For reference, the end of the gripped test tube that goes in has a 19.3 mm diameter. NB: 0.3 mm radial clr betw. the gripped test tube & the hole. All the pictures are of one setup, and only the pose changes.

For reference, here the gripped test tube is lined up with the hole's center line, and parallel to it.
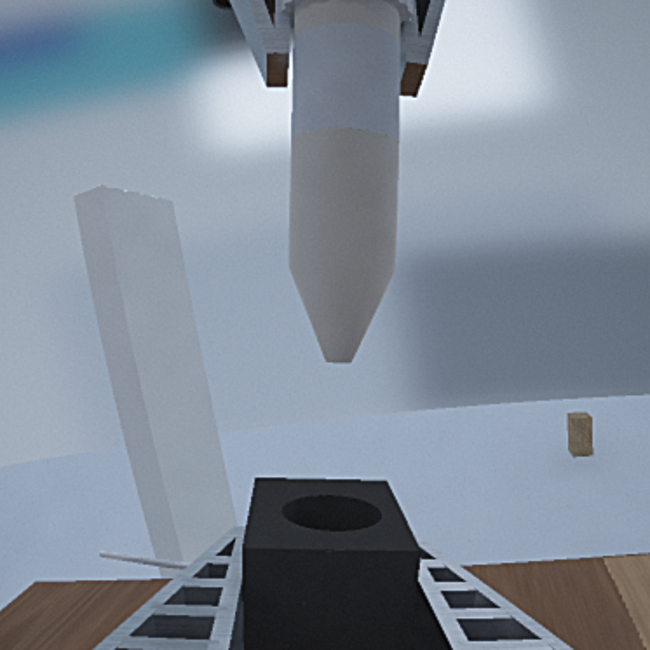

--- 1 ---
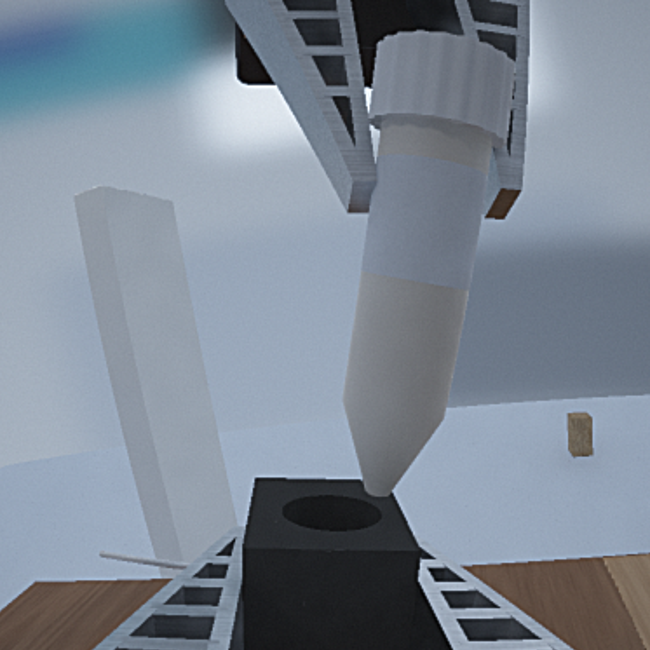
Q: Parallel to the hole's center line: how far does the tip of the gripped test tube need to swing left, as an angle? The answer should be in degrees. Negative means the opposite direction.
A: -6

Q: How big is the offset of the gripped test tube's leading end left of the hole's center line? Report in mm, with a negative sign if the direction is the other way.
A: -8.7

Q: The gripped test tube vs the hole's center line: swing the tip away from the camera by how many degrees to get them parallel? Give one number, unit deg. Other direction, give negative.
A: -4
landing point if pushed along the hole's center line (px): (375, 513)

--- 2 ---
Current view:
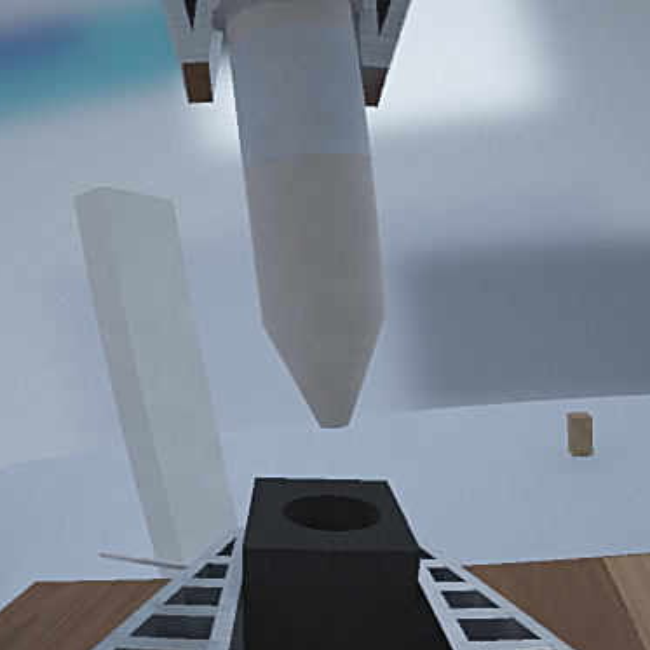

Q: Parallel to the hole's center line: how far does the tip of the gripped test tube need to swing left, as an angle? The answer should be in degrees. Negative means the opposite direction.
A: 7

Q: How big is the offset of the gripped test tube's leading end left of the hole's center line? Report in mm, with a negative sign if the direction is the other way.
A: 0.3

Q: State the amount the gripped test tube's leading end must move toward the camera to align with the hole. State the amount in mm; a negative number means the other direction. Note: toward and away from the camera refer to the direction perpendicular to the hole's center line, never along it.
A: -15.6

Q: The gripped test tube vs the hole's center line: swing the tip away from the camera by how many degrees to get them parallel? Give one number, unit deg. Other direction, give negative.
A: -2
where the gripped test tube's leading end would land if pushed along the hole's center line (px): (328, 543)

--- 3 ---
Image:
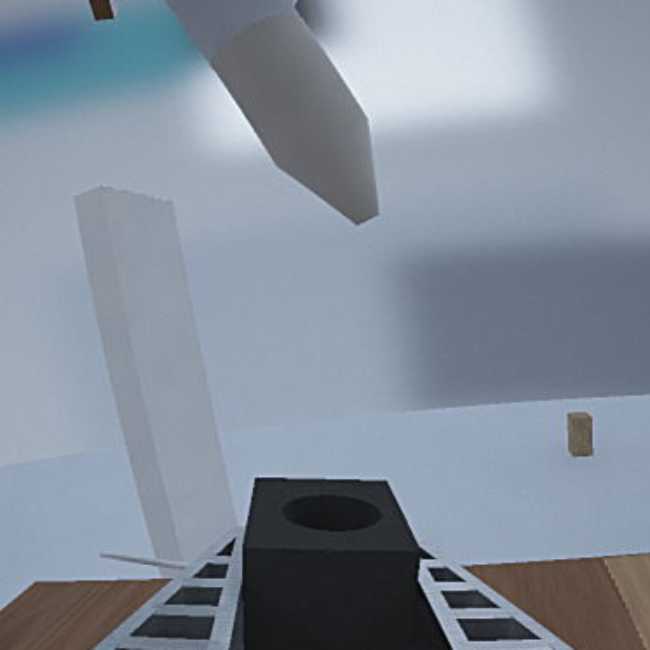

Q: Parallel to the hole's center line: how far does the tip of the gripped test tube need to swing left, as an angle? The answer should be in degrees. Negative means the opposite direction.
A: 31

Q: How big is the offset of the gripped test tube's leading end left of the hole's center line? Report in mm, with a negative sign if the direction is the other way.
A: -4.6

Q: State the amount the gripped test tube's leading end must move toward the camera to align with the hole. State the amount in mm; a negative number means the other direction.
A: 3.7

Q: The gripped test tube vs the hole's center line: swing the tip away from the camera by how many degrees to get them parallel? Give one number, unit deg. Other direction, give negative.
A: -7
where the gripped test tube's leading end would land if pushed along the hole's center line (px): (354, 506)

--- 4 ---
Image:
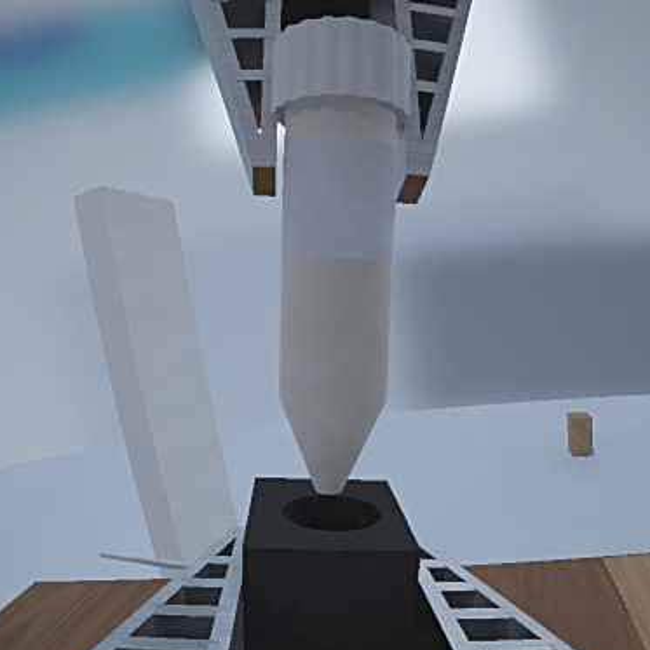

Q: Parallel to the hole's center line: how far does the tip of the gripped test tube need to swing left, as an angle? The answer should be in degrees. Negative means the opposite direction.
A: 0

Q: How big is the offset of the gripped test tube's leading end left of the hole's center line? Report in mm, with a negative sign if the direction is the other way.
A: 0.8

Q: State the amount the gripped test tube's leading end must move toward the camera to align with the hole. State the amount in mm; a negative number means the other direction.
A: -5.4

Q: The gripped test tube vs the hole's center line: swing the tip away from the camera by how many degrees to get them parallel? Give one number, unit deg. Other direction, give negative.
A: 2
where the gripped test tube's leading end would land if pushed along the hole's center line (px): (327, 521)

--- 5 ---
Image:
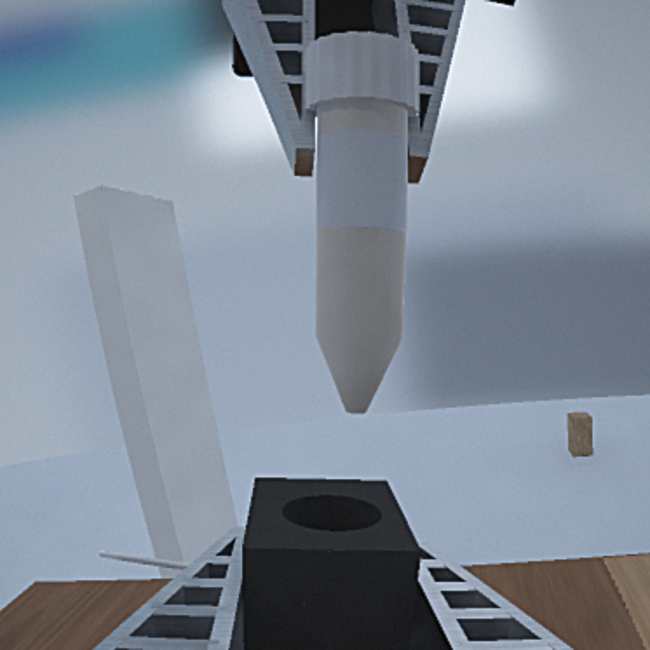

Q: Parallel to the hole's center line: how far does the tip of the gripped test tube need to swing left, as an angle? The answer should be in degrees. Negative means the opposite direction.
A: 1

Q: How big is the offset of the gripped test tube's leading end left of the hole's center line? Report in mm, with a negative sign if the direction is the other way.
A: -4.0

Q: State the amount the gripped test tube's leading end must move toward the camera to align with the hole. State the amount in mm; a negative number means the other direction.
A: 24.2

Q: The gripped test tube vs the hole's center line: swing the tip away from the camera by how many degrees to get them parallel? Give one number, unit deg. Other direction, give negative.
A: -3
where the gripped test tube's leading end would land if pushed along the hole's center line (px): (352, 476)

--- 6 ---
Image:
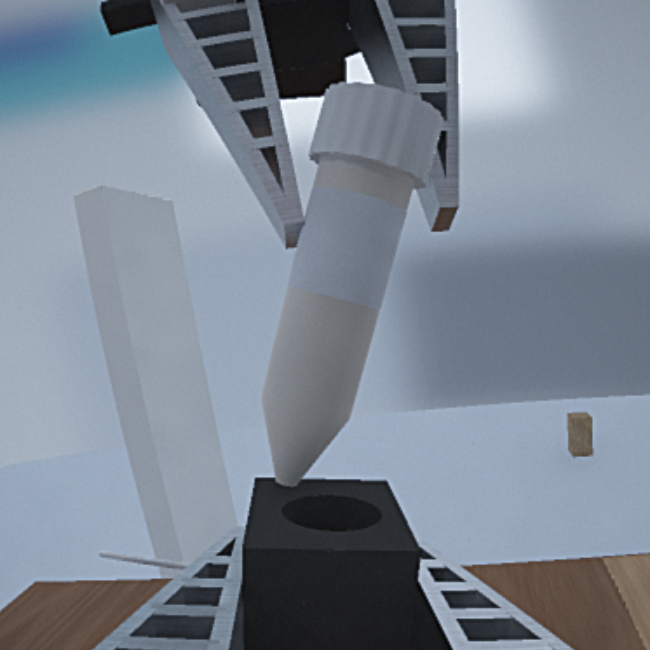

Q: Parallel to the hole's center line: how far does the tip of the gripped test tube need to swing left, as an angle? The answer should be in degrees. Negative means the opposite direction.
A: -12

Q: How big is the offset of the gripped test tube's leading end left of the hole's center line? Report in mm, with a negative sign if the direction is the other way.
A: 9.7

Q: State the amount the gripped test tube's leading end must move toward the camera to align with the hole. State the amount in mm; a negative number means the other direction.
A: 13.8

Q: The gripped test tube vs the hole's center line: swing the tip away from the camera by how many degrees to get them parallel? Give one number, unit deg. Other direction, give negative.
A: -2
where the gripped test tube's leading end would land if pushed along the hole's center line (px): (286, 487)

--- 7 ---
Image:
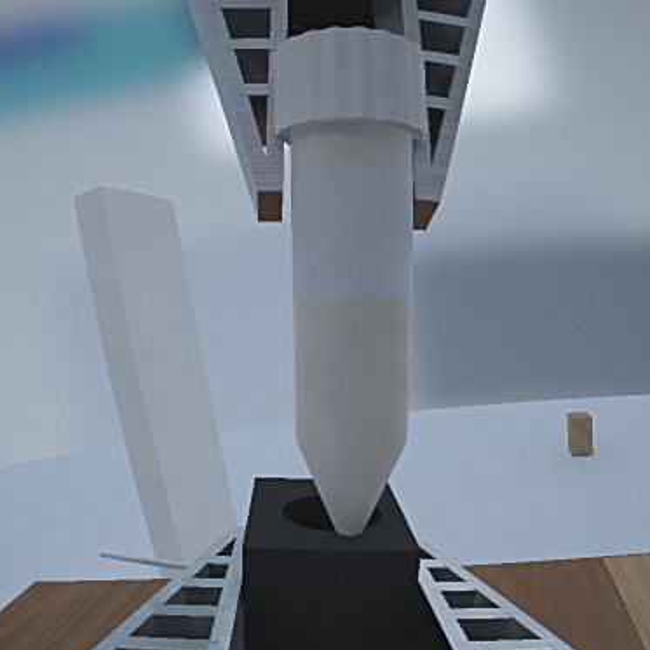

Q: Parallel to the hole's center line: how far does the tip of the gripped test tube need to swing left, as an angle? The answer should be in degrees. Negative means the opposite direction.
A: 2

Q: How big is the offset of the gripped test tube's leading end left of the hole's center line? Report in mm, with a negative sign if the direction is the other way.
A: -3.5

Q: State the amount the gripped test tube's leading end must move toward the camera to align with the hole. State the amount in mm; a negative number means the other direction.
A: -9.6

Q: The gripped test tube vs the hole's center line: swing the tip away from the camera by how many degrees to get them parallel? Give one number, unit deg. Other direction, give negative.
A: -2
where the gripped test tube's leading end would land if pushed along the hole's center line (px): (349, 531)
